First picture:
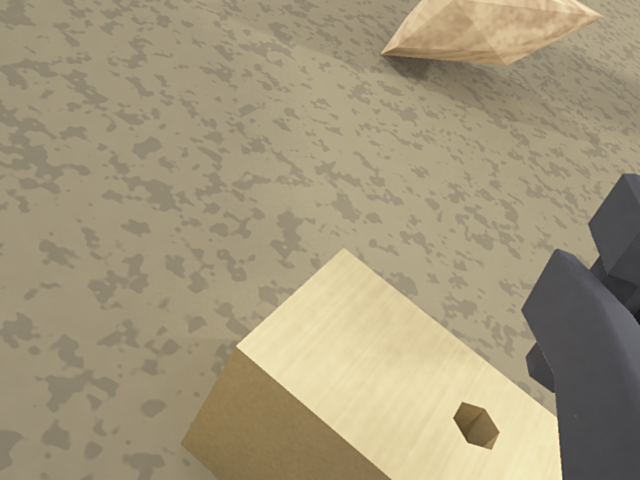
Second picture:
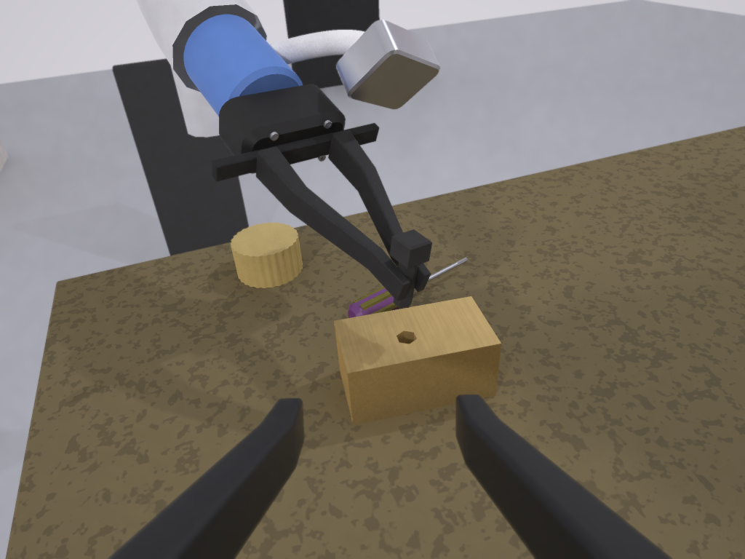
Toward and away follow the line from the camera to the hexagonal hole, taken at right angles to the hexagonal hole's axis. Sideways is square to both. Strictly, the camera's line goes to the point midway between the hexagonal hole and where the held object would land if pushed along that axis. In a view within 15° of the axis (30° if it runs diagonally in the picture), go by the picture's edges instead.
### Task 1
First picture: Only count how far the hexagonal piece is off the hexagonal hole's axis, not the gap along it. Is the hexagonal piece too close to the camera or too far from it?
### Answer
Too close
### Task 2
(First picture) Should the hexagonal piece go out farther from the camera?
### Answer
Yes
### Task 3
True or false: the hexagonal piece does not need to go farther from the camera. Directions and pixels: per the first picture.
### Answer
False
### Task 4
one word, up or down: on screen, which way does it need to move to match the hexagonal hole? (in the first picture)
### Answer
up
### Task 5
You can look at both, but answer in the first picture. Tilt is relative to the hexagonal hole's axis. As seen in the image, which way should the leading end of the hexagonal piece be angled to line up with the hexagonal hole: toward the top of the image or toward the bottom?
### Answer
top
